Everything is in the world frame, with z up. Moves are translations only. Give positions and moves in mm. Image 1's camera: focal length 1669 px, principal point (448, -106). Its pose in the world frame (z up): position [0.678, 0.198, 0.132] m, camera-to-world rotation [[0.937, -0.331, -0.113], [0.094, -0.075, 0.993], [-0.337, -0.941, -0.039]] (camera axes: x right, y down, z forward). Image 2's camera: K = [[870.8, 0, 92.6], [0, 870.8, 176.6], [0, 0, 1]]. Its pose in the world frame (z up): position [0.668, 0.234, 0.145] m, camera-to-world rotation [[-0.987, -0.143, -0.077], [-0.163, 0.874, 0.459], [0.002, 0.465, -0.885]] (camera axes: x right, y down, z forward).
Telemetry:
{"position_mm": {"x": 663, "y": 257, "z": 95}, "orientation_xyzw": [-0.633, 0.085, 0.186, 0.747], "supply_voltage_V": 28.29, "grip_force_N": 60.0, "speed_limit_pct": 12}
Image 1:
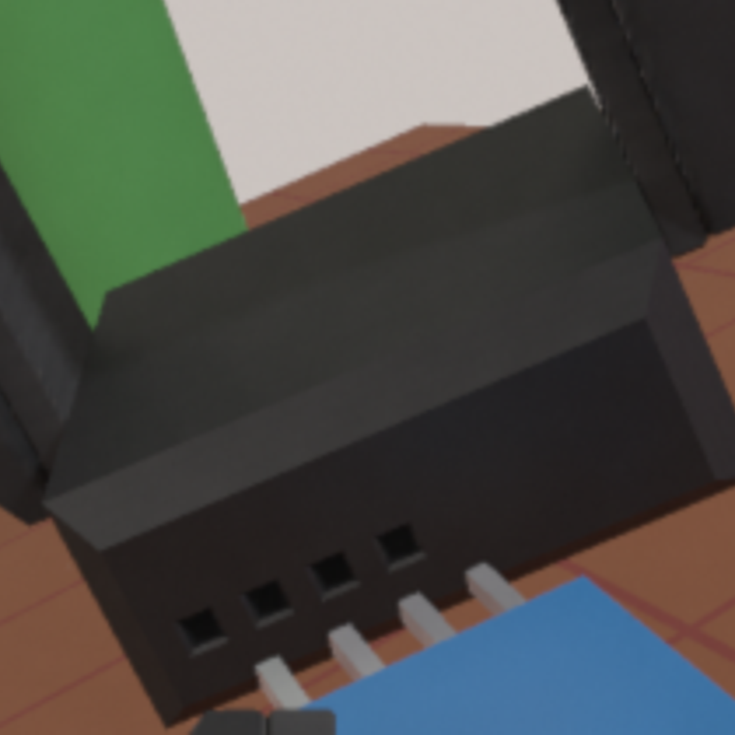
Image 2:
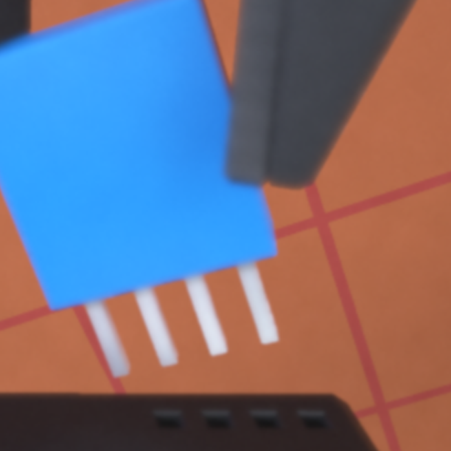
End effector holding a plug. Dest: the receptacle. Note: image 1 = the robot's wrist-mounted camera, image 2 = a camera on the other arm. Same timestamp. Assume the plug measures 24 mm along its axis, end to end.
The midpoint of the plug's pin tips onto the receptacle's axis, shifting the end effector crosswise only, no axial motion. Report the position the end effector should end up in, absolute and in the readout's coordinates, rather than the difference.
{"x": 659, "y": 257, "z": 95}
